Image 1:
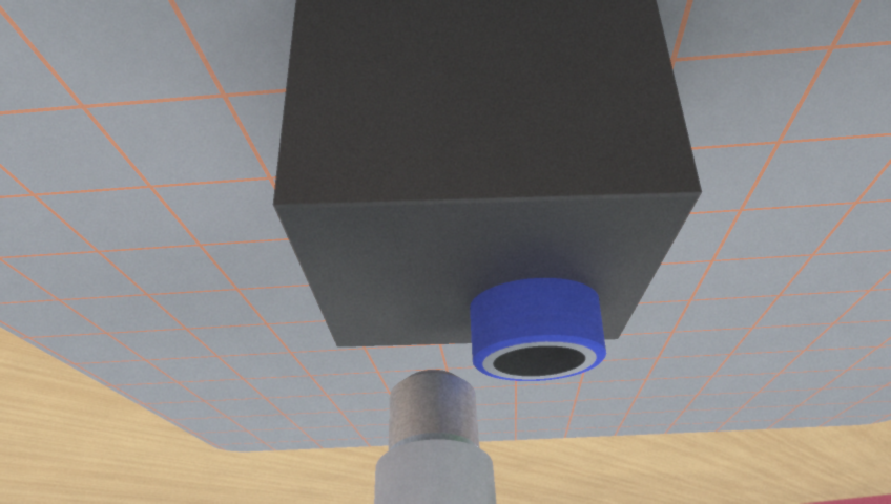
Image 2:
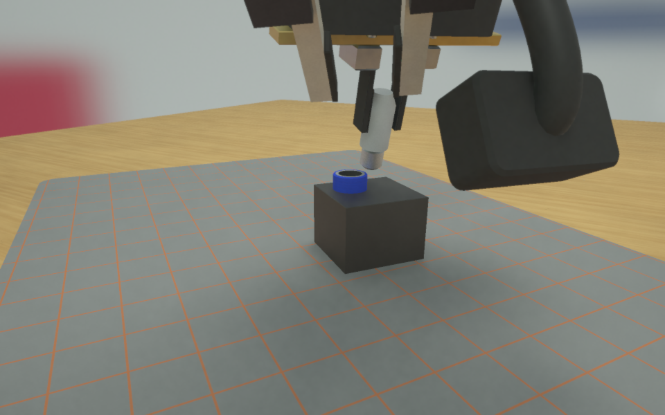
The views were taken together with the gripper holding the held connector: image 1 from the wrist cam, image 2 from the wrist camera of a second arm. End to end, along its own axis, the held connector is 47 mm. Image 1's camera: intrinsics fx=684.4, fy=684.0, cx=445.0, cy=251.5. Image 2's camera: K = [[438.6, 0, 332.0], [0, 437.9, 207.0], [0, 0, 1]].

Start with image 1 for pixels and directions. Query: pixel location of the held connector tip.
(432, 386)

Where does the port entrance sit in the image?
(539, 361)

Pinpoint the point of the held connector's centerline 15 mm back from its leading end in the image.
(434, 475)

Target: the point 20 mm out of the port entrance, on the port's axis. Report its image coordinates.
(551, 500)

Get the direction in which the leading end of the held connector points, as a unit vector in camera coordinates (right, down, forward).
[-0.04, -0.72, 0.70]

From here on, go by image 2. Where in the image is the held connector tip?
(370, 166)

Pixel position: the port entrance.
(350, 173)

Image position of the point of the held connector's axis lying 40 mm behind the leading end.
(380, 103)

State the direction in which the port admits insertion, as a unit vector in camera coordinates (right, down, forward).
[-0.01, 0.95, 0.33]

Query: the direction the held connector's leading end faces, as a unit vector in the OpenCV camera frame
[-0.10, 0.82, 0.56]

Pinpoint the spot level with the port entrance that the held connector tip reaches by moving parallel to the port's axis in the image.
(370, 168)

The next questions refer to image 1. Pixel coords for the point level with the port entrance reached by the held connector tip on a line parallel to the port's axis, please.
(432, 377)

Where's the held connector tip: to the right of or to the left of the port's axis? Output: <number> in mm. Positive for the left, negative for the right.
16.7

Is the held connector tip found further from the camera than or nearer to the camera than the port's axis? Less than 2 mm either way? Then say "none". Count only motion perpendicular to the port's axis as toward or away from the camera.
Further

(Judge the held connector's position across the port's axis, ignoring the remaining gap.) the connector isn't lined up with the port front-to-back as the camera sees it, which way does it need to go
forward, toward the camera

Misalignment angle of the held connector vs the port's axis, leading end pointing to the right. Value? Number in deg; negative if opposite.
-2

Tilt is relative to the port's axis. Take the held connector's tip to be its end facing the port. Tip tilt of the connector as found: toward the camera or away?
As found, the tip is tilted 16° away from the camera.

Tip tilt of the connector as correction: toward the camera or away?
As correction, the tip should be tilted 16° toward the camera.
